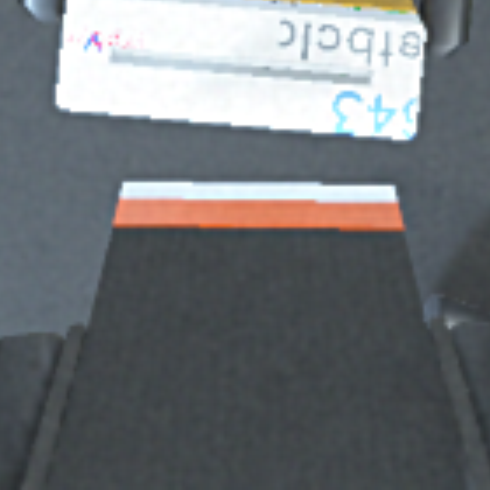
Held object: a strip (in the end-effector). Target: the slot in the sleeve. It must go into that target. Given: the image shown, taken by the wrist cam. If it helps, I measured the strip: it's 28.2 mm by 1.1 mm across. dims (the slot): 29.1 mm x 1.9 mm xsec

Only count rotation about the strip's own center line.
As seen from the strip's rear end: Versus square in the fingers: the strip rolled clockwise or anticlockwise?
Clockwise
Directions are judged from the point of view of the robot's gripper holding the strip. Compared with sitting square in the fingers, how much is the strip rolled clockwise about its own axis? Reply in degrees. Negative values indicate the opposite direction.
2
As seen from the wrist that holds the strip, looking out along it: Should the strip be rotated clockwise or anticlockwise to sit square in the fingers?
Anticlockwise
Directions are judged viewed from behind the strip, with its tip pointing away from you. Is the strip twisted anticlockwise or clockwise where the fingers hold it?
Clockwise
